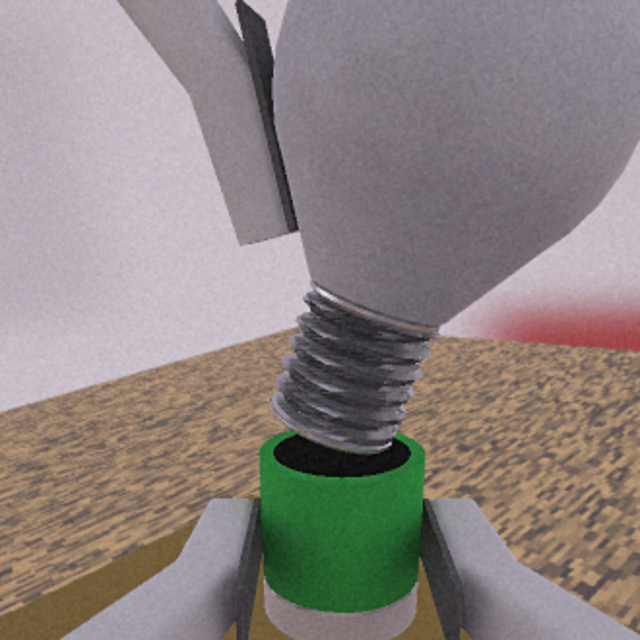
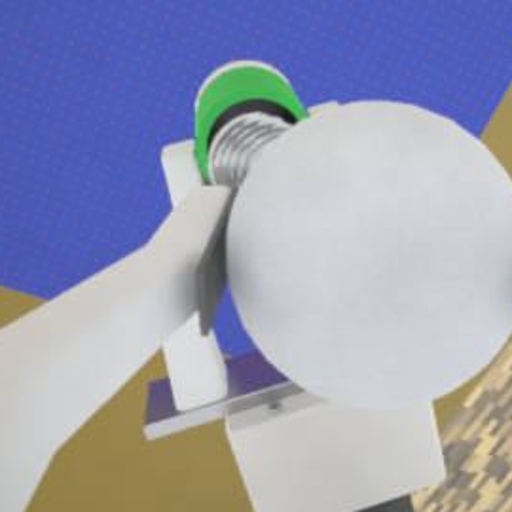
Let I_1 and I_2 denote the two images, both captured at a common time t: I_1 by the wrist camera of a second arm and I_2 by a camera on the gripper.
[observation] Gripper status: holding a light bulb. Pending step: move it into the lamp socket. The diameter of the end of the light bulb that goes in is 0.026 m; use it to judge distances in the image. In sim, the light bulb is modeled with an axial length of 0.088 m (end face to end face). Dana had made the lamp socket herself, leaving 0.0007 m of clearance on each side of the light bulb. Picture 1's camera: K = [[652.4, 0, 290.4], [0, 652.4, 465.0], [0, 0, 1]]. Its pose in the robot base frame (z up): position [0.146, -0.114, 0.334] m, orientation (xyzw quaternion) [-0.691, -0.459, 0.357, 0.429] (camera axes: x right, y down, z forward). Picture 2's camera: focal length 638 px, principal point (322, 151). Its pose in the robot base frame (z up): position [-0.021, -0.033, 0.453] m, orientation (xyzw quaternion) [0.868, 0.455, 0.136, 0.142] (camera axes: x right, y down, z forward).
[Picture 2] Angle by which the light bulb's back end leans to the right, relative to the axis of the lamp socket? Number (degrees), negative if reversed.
+19
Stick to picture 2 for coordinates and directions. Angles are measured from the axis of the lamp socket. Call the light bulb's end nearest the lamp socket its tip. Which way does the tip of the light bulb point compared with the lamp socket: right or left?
Left
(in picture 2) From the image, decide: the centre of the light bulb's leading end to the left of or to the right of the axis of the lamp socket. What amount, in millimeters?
2.3 mm left
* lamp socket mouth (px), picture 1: (341, 450)
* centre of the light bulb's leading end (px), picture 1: (330, 424)
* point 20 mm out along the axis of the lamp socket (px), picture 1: (342, 351)
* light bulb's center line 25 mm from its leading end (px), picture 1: (375, 302)
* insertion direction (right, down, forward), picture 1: [0.02, 0.93, 0.37]
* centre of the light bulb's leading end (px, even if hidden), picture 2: (250, 156)
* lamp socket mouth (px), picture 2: (256, 146)
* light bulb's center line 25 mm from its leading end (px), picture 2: (293, 188)
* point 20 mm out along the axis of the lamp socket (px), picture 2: (263, 172)
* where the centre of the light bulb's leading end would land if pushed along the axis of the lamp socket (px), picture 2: (248, 149)
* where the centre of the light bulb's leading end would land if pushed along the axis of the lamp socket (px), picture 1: (330, 451)
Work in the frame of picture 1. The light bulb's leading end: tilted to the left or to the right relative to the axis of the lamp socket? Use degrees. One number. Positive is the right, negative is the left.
-19
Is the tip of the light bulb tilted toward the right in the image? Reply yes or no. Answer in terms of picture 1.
no
